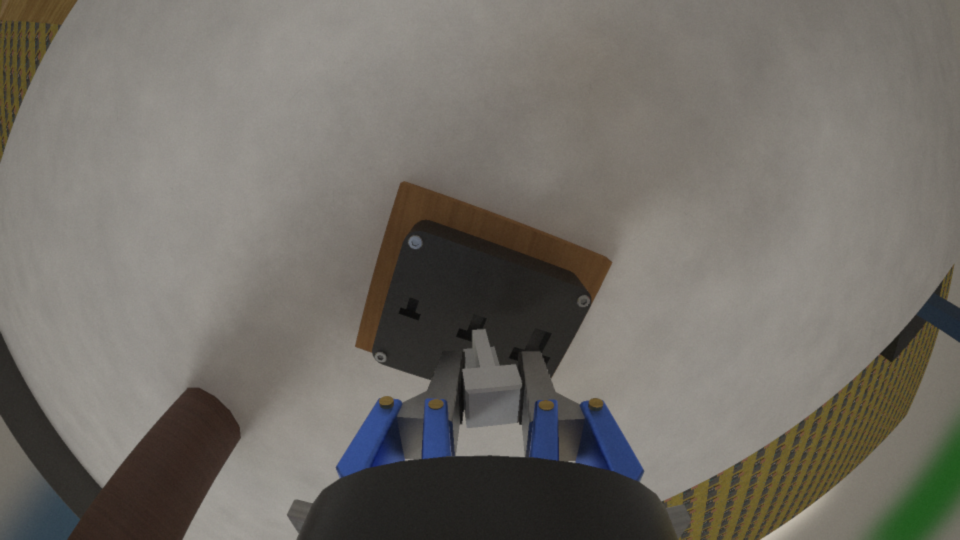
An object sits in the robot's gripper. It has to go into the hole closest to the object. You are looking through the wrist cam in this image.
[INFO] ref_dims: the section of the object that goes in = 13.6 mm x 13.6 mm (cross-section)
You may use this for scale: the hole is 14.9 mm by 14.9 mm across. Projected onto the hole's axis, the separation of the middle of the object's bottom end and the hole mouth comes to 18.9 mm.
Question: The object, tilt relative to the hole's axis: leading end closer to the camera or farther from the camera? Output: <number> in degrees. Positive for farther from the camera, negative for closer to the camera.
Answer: -3.8
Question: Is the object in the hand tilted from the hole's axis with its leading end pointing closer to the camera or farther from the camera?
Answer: closer
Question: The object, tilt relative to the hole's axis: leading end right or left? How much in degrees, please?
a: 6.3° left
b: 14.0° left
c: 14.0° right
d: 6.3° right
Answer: a
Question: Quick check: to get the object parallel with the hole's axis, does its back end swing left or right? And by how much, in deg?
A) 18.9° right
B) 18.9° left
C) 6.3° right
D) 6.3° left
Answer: D
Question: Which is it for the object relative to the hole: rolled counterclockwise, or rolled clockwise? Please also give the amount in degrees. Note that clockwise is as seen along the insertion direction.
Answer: 20.9° counterclockwise
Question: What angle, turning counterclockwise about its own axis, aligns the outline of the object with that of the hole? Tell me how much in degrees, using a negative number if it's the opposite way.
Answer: -20.9
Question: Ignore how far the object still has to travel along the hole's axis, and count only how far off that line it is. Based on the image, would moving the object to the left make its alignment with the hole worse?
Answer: No
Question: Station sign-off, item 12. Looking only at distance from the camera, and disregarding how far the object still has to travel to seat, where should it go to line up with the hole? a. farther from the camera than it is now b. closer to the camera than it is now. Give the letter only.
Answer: a
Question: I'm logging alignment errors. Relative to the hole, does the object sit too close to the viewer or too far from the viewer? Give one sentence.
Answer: It sits too close to the viewer.
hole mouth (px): (475, 329)
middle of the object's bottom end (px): (478, 342)
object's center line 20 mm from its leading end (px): (485, 371)
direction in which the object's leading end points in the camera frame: [-0.13, -0.39, 0.91]
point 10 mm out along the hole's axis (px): (475, 339)
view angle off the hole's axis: 29.1°
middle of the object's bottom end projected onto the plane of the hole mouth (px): (478, 322)
